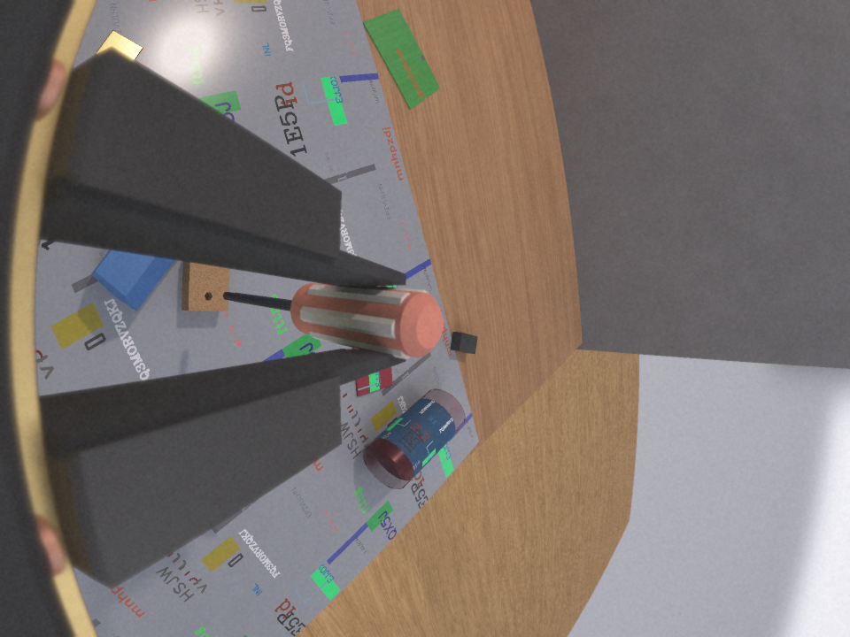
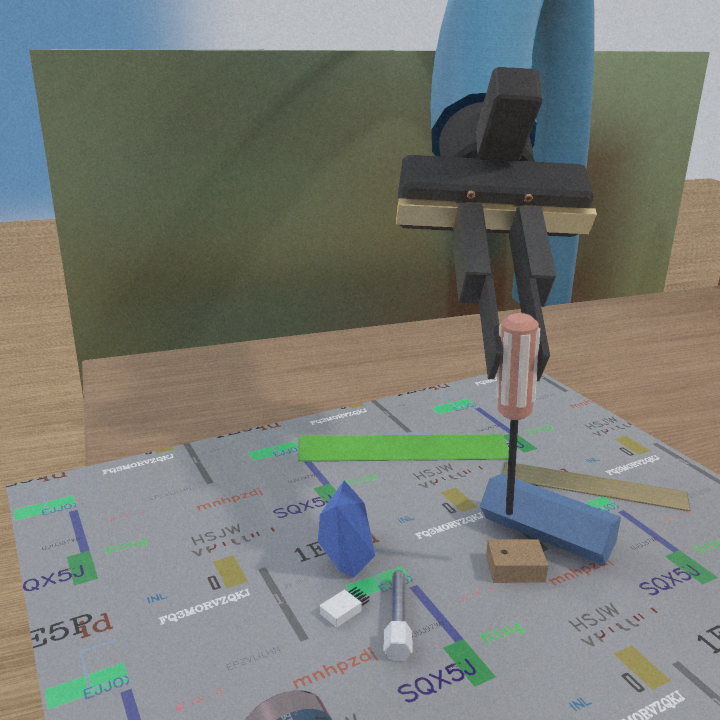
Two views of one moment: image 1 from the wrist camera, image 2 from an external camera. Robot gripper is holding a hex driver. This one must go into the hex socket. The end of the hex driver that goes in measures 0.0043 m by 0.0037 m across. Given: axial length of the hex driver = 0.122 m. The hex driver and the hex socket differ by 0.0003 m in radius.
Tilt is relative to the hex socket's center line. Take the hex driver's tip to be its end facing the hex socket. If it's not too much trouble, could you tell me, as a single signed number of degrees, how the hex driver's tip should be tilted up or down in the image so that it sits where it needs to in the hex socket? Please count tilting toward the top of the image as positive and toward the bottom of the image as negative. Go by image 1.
-4°
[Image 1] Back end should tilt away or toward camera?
toward
